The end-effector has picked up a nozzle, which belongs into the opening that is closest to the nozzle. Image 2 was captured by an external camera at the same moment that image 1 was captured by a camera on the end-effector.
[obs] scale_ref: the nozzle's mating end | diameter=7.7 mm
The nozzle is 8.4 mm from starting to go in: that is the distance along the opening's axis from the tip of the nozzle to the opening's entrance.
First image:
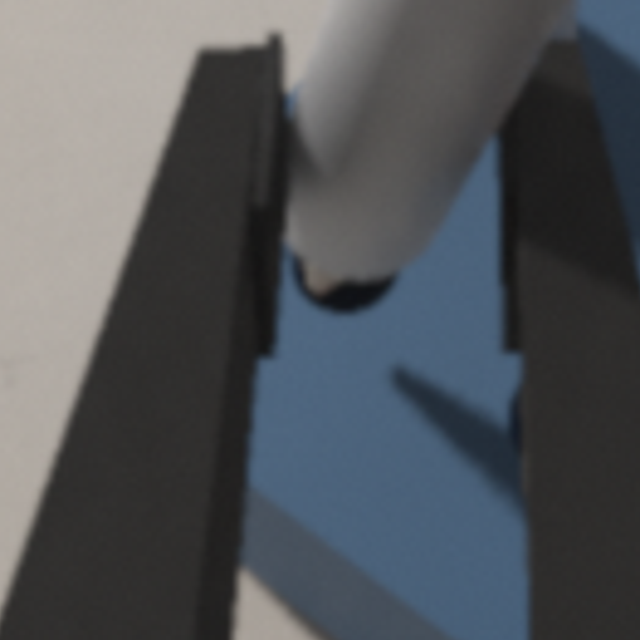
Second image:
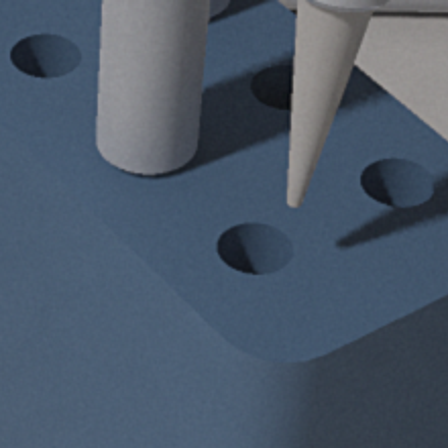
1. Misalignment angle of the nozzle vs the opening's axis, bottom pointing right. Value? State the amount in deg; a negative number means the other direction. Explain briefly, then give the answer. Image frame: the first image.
Bottom at (319, 281)
50 mm back along its center line: (411, 72)
If it were straight, that would be at (265, 37)
The difference has a component of 136.3 px right
At about 18.44 px/mm, that's 136.3 / 18.44 = 7.4 mm
Its tail end leans asin(7.4 / 50) = 9° that way, so its bottom points left
So: -9
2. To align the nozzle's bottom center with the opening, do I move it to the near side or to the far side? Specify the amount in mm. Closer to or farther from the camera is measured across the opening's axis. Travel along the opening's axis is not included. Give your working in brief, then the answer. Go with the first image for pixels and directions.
The first image: bottom at (319, 281), opening at (345, 259)
The second image: bottom at (294, 203), opening at (255, 248)
Let g be the gap along the axis, d the offset away from the first image's camera, and s the offset to the right in the first image
s ≈ -2.2 mm
In the first image it looks -1.1 mm out along the axis: 0.27 g + 0.96 d + 0.02 s = -1.1
In the second image it looks 4.9 mm out along the axis: 0.75 g - 0.01 d + 0.66 s = 4.9
Solving: g = 8.4 mm, d = -3.5 mm
So: Far side, 3.5 mm
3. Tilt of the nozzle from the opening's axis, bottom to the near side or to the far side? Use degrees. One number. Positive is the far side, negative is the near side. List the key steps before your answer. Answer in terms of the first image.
Bottom at (319, 281)
50 mm back along its center line: (411, 72)
If it were straight, that would be at (265, 37)
The difference has a component of 61.9 px to the near side
At about 17.59 px/mm, that's 61.9 / 17.59 = 3.5 mm
Its tail end leans asin(3.5 / 50) = 4° that way, so its bottom points to the far side
So: +4
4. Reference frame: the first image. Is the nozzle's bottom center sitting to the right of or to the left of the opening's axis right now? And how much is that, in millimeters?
Left, 2.2 mm
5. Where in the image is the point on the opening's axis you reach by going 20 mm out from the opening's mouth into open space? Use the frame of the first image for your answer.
(330, 178)
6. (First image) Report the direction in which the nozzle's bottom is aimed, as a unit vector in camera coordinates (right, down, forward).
[-0.16, 0.43, 0.89]
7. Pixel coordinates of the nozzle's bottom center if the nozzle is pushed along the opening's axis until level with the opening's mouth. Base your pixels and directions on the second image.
(286, 265)
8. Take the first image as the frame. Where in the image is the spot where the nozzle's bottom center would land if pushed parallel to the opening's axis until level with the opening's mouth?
(325, 312)
